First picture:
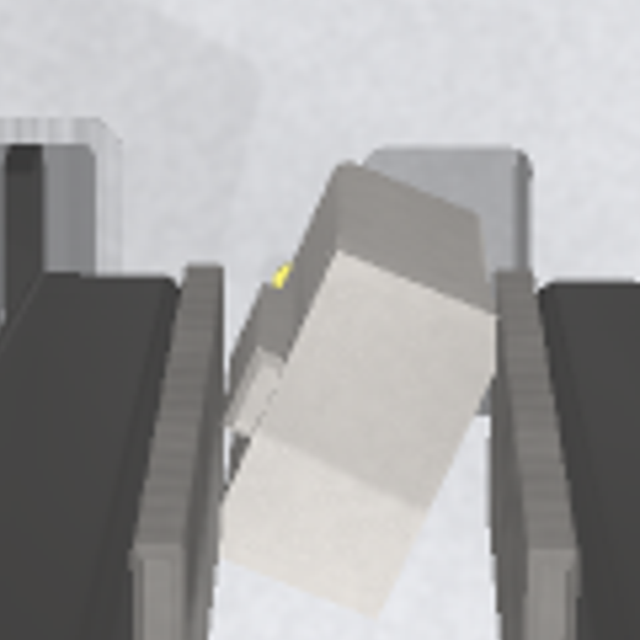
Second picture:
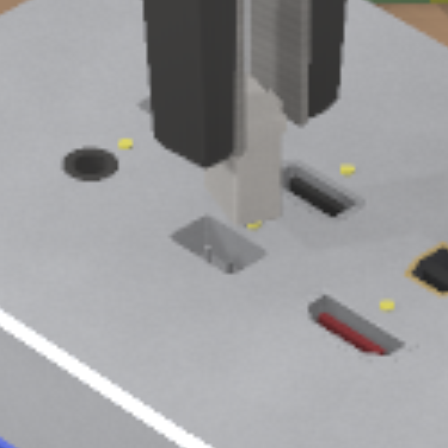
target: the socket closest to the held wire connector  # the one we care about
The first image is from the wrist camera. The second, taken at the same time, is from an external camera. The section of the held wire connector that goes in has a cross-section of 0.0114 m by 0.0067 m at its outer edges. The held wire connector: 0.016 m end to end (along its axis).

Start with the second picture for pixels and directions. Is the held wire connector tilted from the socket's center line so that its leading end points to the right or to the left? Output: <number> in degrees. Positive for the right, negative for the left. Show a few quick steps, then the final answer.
Leading end at [242, 203]
10 mm back along its center line: [243, 137]
If it were straight, that would be at [243, 141]
The difference has a component of 0.5 px to the left
At about 7.66 px/mm, that's 0.5 / 7.66 = 0.1 mm
Its tail end leans asin(0.1 / 10) = 1° that way, so its leading end points to the right
Final answer: 1
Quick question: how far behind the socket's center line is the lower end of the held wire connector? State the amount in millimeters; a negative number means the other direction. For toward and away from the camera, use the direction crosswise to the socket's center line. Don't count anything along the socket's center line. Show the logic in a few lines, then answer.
The second picture: leading end at [242, 203], socket at [218, 244]
The first picture: leading end at [359, 304], socket at [444, 283]
Let g be the gap along the axis, d the offset away from the second picture's camera, and s the offset to the right in the second picture
s ≈ 3.1 mm
In the second picture it looks 5.6 mm out along the axis: 0.8 g + 0.6 d = 5.6
In the first picture it looks -3.7 mm across the axis (right is positive): -0.9 d - 0.43 s = -3.7
Solving: g = 5.0 mm, d = 2.6 mm
Final answer: 2.6
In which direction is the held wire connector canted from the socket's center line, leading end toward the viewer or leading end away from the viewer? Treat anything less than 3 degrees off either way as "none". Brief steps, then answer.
Leading end at [242, 203]
10 mm back along its center line: [243, 137]
If it were straight, that would be at [243, 141]
The difference has a component of 4.3 px away from the viewer
At about 4.47 px/mm, that's 4.3 / 4.47 = 1.0 mm
Its tail end leans asin(1.0 / 10) = 6° that way, so its leading end points toward the viewer
Final answer: Toward
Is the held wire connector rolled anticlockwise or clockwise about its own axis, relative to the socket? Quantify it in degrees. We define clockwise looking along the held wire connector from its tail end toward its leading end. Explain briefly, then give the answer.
Across its leading end, its midline runs from [219, 207] to [266, 198]
Matched to the socket, that would run from [224, 212] to [260, 194]
So it's rolled about 23° clockwise
Final answer: Clockwise, 23 degrees
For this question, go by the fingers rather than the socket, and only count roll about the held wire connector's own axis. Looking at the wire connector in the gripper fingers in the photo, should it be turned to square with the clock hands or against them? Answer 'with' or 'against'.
against
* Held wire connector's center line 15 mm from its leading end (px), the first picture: [357, 434]
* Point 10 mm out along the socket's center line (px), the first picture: [466, 344]
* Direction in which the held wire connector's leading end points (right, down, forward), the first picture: [0.00, -0.33, 0.95]
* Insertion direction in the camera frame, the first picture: [-0.06, -0.26, 0.96]
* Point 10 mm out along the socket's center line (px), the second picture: [219, 183]
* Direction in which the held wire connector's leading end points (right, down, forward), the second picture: [-0.01, 0.78, 0.63]
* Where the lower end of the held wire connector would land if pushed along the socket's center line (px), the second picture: [242, 233]
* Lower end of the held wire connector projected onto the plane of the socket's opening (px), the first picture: [352, 275]
